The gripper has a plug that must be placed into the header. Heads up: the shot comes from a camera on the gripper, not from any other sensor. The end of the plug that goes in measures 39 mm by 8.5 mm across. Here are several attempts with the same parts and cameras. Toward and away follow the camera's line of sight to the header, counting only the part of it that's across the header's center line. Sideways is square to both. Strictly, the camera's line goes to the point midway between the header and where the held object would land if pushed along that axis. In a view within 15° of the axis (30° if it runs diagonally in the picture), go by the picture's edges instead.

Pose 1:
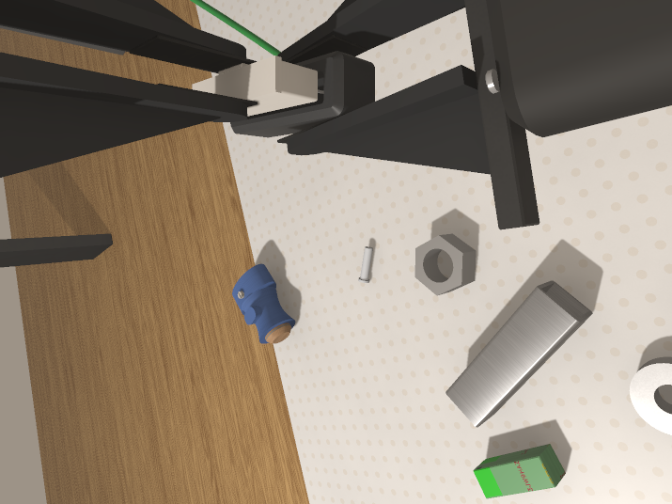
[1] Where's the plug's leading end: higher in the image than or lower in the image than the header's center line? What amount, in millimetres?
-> higher, 0.1 mm
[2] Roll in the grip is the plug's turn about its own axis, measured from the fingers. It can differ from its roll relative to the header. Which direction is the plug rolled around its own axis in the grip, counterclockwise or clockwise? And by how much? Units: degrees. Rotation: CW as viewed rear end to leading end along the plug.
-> 0 deg
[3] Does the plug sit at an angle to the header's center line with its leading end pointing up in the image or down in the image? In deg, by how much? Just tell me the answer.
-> 0 deg
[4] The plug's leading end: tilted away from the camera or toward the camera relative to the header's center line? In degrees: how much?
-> 0 deg
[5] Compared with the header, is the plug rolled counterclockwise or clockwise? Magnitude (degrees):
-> 0 deg
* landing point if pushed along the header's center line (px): x=278, y=97
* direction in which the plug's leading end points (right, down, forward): [0.69, -0.05, 0.72]

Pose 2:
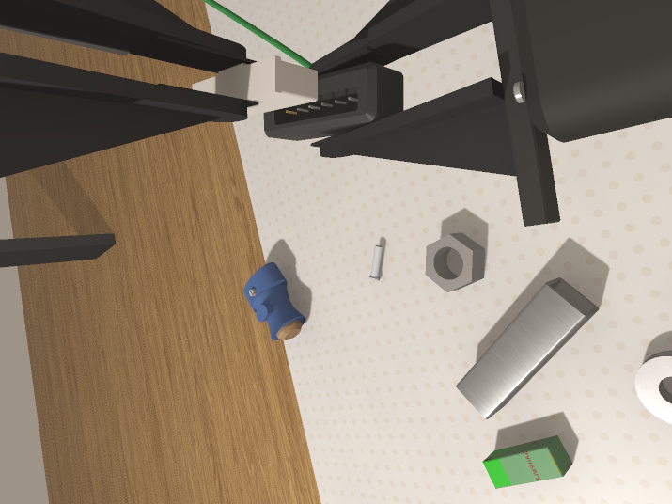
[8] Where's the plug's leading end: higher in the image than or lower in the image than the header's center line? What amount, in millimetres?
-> 0.0 mm
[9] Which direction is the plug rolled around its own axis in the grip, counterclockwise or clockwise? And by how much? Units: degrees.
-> 0 deg
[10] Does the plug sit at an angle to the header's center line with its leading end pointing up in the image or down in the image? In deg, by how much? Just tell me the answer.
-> 0 deg
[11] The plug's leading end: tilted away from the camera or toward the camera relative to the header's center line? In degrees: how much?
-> 0 deg
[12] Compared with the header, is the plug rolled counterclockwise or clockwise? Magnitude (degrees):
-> 0 deg
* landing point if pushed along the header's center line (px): x=312, y=104
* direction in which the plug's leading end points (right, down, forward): [0.69, -0.05, 0.72]

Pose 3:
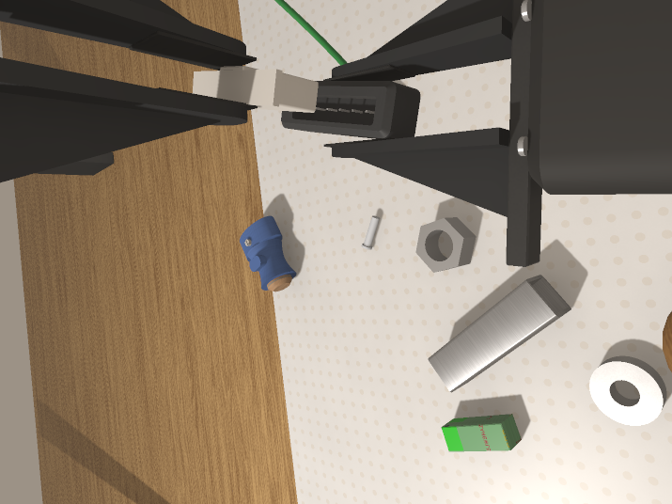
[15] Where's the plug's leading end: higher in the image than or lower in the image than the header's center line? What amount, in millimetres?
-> higher, 0.3 mm
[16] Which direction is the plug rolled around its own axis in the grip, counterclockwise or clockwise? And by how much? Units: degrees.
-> clockwise, 10 deg
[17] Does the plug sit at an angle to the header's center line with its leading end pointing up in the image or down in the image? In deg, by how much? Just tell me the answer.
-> 0 deg
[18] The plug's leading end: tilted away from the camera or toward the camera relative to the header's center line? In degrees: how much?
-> 0 deg
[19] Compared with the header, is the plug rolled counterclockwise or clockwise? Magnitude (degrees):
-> 0 deg
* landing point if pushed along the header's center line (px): x=330, y=107
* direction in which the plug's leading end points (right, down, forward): [0.69, -0.05, 0.72]

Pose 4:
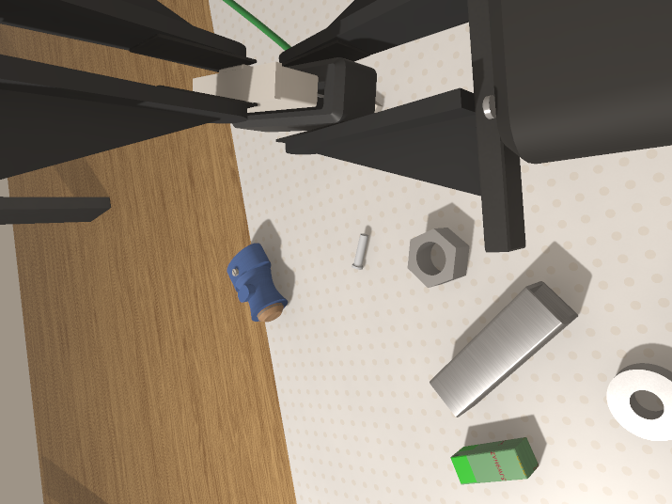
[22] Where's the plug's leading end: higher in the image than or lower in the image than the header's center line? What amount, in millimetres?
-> higher, 0.1 mm
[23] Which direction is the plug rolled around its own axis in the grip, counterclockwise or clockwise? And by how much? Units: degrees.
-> clockwise, 5 deg
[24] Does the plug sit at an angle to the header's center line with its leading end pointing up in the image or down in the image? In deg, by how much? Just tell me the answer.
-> 0 deg
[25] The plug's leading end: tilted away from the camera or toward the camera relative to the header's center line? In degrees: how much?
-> 0 deg
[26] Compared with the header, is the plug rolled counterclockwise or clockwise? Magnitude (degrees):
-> 0 deg
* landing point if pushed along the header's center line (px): x=278, y=97
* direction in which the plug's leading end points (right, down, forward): [0.69, -0.05, 0.72]

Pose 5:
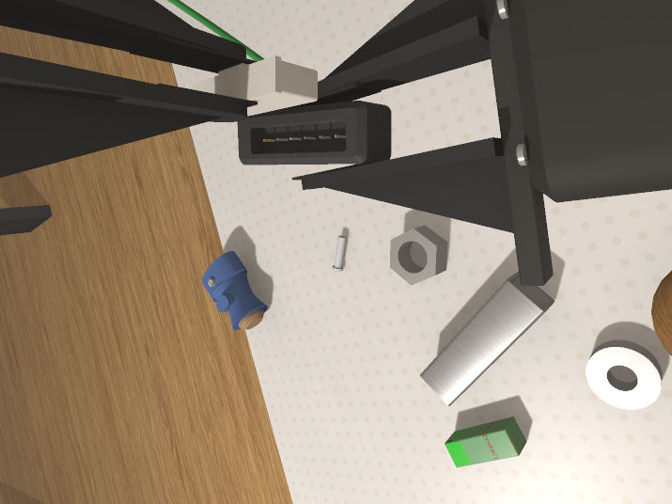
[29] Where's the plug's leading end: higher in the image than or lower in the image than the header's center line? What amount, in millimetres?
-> higher, 11.8 mm
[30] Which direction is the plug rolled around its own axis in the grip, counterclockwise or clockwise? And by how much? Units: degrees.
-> 0 deg
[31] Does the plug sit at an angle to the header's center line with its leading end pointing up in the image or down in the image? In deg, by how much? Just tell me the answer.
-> down, 3 deg
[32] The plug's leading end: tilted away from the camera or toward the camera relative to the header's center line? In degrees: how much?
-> toward, 7 deg
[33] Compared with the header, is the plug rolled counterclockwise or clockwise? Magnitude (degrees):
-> counterclockwise, 3 deg
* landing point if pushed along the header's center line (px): x=282, y=98
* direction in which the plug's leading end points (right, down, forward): [0.69, -0.05, 0.72]

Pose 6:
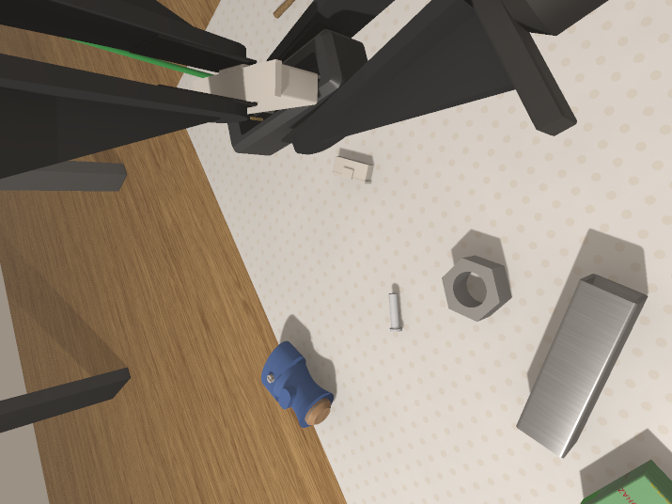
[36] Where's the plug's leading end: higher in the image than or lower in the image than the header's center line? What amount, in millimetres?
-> higher, 0.1 mm
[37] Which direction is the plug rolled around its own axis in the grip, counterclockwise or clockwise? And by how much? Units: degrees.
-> clockwise, 3 deg
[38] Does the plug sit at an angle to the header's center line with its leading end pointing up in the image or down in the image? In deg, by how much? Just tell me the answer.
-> 0 deg
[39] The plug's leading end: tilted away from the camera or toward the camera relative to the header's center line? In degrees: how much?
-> 0 deg
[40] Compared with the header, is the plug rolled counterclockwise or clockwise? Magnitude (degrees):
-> clockwise, 20 deg
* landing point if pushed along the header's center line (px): x=274, y=96
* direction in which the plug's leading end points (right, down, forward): [0.69, -0.05, 0.72]

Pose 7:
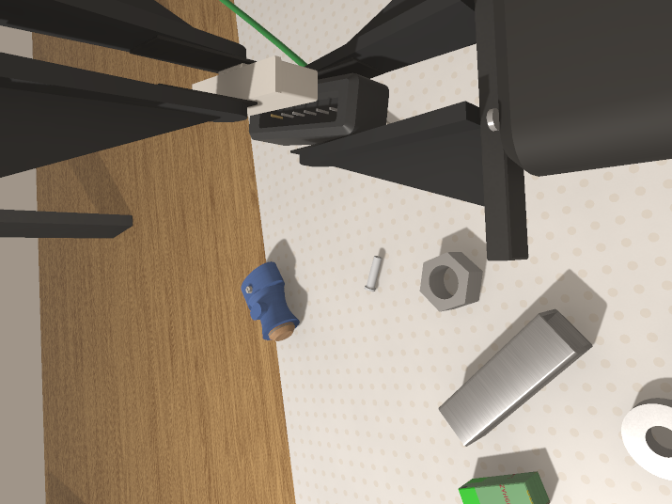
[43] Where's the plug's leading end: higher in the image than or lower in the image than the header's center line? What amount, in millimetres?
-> higher, 2.6 mm
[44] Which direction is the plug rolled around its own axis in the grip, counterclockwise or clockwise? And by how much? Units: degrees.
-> 0 deg
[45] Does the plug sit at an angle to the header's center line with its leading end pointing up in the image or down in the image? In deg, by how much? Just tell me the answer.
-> up, 3 deg
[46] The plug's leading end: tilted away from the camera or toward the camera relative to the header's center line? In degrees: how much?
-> away, 4 deg
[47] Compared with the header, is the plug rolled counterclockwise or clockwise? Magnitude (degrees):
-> counterclockwise, 4 deg
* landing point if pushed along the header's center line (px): x=298, y=103
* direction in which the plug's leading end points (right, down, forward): [0.69, -0.05, 0.72]

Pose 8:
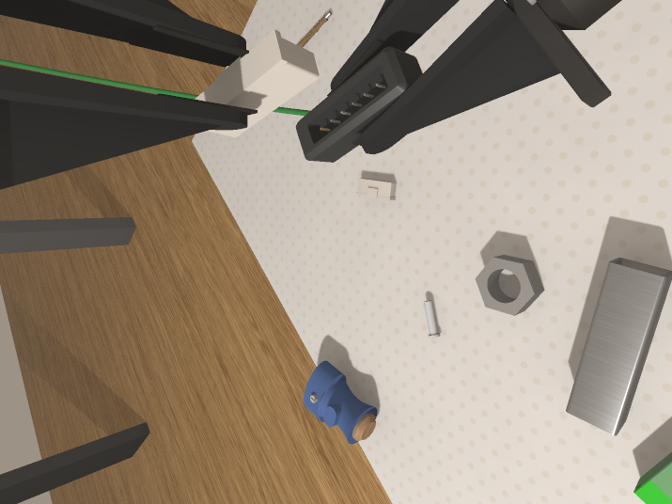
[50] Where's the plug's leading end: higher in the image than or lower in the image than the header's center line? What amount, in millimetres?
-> lower, 1.9 mm
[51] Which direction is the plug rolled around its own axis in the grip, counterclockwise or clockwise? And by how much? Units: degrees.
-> counterclockwise, 21 deg
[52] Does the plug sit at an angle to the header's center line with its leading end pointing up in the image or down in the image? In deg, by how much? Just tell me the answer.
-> down, 5 deg
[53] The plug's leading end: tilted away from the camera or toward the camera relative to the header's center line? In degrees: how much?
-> away, 3 deg
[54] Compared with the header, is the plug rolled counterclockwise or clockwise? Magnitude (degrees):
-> clockwise, 3 deg
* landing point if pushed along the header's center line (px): x=347, y=113
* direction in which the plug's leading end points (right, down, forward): [0.63, 0.02, 0.78]
